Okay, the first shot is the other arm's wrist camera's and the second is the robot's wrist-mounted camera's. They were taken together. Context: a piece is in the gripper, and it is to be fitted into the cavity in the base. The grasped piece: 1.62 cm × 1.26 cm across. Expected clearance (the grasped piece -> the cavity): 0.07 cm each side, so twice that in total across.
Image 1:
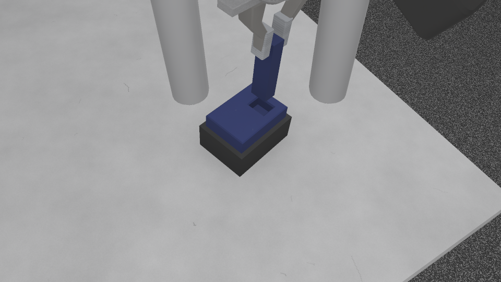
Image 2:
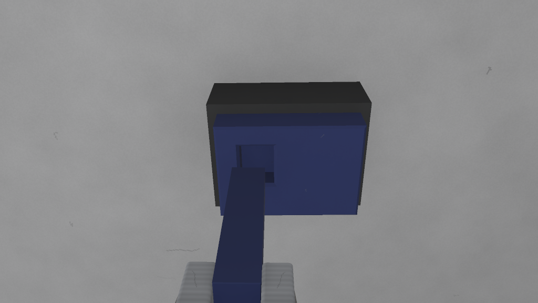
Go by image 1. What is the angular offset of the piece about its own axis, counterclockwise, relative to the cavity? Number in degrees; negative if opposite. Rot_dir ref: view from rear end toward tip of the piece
-1
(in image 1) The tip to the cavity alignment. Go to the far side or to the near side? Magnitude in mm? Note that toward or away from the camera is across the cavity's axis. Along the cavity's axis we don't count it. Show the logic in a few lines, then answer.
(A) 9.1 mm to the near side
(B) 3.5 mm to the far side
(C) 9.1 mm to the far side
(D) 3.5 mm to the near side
Image 1: tip at x=262, y=93, cavity at x=261, y=105
Image 2: tip at x=248, y=185, cavity at x=256, y=166
Let g be the gap along the axis, d the offset away from image 1's camera, and s the offset to the right in image 1
s ≈ -0.1 mm
In image 1 it looks 10.2 mm out along the axis: 0.7 g + 0.72 d = 10.2
In image 2 it looks -2.6 mm across the axis (right is positive): -0.77 d - 0.64 s = -2.6
Solving: g = 11.0 mm, d = 3.5 mm
=> D
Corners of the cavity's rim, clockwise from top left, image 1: x=248, y=104, x=258, y=96, x=273, y=106, x=263, y=114
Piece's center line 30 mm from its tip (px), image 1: x=266, y=67
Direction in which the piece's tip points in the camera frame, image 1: [-0.08, 0.61, 0.79]
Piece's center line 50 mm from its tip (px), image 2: x=239, y=280
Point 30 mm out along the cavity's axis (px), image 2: x=254, y=209
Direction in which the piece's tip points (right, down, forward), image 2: [0.01, -0.48, 0.88]
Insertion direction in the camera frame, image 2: [0.01, -0.48, 0.88]
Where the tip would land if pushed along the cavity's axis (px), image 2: x=250, y=170
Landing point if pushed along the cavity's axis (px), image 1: x=261, y=102
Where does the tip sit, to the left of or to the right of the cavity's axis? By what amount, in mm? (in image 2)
Left, 2.6 mm
